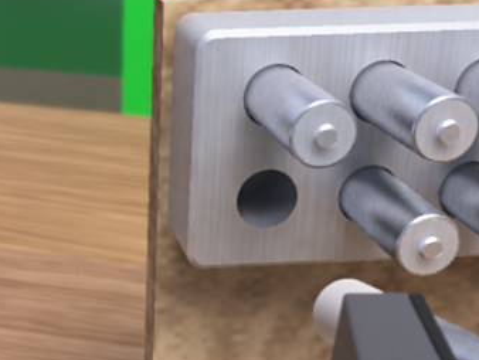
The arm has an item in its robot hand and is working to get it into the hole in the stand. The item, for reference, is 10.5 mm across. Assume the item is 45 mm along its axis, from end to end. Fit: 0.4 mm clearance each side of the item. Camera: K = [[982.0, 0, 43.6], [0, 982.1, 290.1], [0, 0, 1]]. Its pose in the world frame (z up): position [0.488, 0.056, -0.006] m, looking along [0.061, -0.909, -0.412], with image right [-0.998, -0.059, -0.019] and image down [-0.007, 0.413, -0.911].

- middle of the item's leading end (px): (343, 311)
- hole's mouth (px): (267, 199)
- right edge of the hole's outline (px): (297, 198)
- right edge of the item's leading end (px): (373, 309)
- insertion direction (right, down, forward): [-0.07, -0.41, 0.91]
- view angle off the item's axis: 30°
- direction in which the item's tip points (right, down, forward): [-0.16, -0.22, 0.96]
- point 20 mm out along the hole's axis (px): (301, 239)
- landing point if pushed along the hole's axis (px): (284, 238)

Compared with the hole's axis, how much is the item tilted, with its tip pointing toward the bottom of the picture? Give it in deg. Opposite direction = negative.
+11

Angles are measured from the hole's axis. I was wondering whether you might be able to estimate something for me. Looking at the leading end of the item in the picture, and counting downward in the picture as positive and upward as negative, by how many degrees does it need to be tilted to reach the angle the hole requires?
-11°

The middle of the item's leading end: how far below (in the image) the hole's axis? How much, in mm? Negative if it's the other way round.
+8

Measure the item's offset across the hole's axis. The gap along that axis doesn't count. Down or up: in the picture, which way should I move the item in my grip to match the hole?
up

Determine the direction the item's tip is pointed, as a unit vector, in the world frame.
[0.22, -0.96, -0.19]

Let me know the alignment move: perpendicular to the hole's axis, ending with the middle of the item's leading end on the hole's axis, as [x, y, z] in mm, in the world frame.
[3.7, 0.5, 7.8]

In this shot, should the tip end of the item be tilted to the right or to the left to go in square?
It should be tilted to the right.

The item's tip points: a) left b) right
a

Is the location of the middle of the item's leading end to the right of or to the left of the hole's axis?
right

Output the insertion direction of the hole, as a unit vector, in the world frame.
[0.13, -0.99, 0.00]
